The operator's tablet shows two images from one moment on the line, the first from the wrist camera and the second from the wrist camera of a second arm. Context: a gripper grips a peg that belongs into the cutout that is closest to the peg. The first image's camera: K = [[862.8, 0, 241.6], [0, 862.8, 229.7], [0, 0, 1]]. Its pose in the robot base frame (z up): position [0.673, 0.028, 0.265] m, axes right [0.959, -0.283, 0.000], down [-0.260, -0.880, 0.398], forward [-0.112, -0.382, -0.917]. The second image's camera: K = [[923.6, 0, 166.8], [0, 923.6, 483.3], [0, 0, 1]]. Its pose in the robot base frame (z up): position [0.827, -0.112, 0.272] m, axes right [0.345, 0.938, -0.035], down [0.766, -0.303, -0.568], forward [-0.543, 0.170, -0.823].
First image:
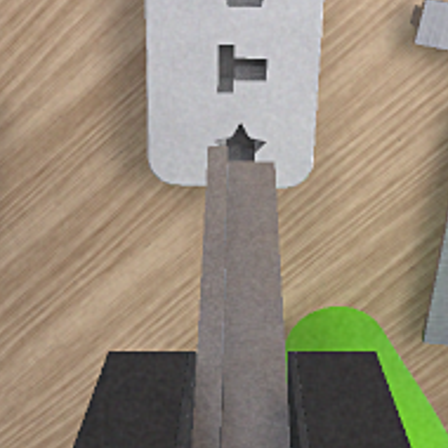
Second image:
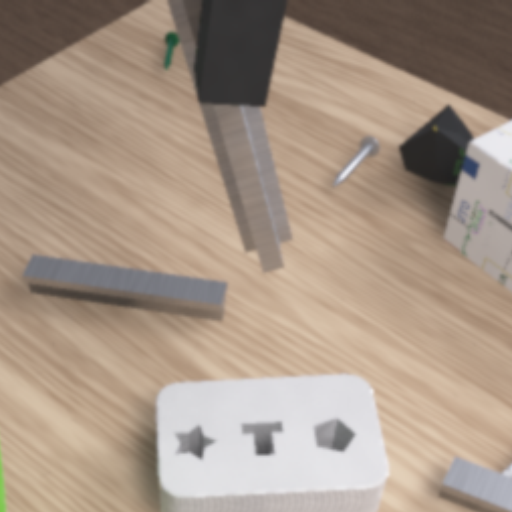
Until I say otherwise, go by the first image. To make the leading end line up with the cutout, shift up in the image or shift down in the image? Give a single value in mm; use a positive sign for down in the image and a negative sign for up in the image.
-2.2
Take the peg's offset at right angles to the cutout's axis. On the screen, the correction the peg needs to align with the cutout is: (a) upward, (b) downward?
(a) upward
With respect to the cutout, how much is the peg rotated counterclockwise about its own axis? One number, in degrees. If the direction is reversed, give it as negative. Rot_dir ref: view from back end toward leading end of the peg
2
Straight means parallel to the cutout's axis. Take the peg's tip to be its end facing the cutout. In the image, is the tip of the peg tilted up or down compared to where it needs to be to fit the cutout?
up
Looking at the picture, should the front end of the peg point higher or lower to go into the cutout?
lower
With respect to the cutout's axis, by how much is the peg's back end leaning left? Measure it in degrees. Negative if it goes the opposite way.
0
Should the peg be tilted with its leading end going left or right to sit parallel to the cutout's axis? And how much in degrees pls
0°
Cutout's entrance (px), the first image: [242, 69]
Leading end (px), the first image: [241, 173]
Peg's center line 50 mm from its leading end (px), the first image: [242, 360]
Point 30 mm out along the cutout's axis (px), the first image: [242, 96]
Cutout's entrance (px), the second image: [263, 438]
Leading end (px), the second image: [270, 253]
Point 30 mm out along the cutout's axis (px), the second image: [268, 379]
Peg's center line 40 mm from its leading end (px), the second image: [235, 127]
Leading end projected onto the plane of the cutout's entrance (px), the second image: [256, 438]
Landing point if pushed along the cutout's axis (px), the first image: [241, 77]
